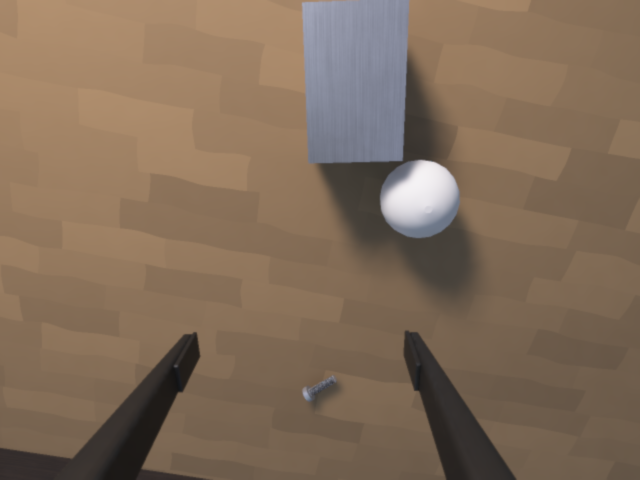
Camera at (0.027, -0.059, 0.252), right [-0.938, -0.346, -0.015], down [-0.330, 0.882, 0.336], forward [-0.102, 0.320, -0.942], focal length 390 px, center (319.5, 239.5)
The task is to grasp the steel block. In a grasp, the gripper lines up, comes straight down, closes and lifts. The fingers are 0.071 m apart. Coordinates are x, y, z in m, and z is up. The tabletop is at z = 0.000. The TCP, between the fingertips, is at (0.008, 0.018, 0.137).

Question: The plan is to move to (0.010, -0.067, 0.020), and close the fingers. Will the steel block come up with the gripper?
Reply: Yes

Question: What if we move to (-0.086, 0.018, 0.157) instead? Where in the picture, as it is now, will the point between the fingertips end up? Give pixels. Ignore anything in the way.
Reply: (570, 467)

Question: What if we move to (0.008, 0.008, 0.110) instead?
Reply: (313, 284)

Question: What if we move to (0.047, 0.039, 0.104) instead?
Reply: (205, 310)

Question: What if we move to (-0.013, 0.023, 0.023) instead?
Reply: (340, 253)

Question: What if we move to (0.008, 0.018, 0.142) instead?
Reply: (299, 352)

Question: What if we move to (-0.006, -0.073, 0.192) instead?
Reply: (578, 88)

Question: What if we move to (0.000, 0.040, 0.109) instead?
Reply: (304, 350)
